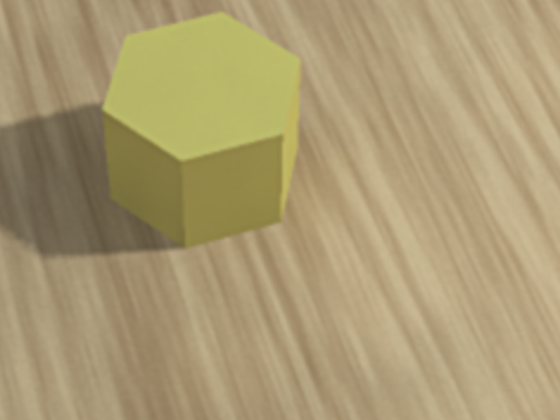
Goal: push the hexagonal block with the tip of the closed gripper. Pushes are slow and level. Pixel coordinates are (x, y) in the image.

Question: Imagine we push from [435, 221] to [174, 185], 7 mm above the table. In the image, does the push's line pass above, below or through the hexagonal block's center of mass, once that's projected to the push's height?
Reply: Below it

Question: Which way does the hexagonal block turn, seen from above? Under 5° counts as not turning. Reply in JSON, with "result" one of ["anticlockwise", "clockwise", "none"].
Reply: {"result": "clockwise"}
